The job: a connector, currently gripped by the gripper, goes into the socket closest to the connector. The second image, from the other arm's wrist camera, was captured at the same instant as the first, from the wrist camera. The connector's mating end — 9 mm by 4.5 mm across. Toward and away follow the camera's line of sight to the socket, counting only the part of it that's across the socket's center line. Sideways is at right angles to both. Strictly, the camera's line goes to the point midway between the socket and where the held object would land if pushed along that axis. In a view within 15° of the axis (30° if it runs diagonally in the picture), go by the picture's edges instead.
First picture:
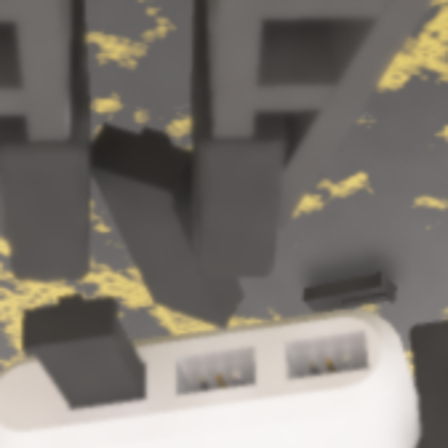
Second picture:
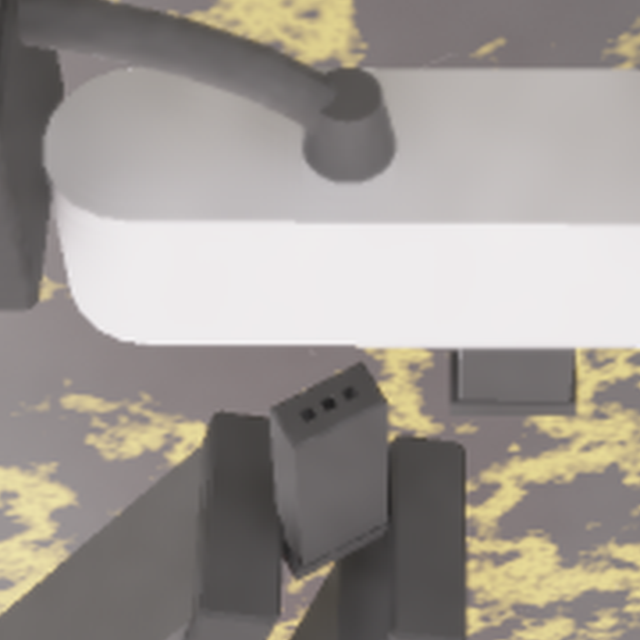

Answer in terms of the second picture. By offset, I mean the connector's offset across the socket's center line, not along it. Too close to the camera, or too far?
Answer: Too close.
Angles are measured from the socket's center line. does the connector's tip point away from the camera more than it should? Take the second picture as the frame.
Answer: no
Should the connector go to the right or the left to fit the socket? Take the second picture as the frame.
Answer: It should go to the right.
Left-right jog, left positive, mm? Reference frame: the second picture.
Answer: -2 mm
